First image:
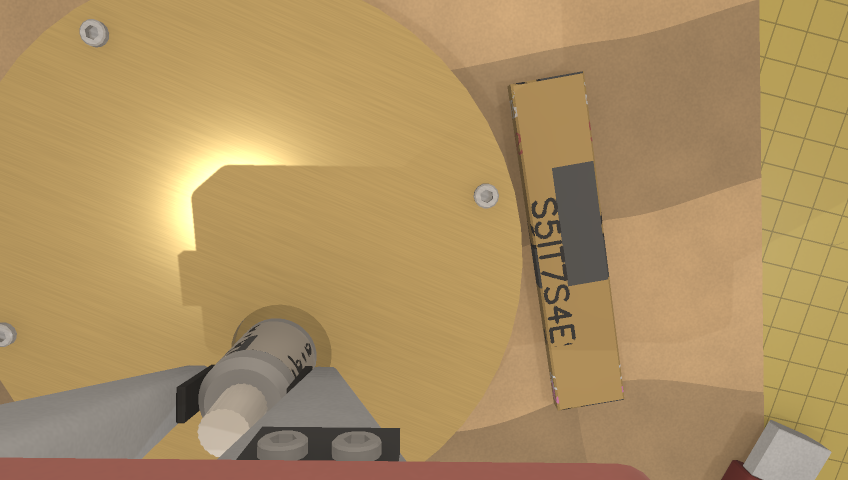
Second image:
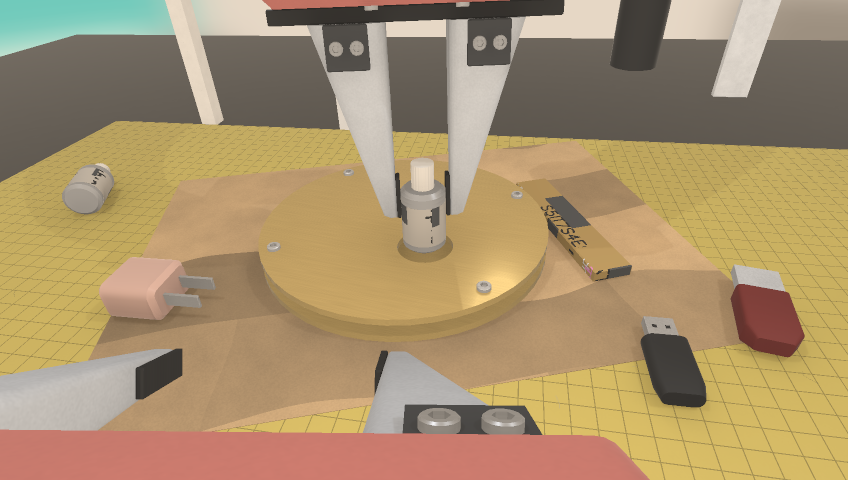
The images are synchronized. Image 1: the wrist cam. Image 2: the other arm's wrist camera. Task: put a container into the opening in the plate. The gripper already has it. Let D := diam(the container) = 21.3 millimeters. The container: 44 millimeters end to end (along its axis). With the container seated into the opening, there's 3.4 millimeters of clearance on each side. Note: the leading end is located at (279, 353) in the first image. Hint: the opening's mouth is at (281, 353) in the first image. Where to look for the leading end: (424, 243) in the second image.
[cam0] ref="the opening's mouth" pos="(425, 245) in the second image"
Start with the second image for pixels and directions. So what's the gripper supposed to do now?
It's lined up and straight, so push it straight in.
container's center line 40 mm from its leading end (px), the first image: (231, 423)
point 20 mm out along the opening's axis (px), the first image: (261, 382)
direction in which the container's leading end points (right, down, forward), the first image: [-0.01, -0.16, 0.99]
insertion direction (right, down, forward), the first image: [-0.01, -0.16, 0.99]
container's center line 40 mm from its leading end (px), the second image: (422, 171)
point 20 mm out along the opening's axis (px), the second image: (423, 211)
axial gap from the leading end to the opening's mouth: 1.3 mm
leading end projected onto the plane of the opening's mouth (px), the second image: (424, 245)
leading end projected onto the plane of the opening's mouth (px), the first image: (280, 351)
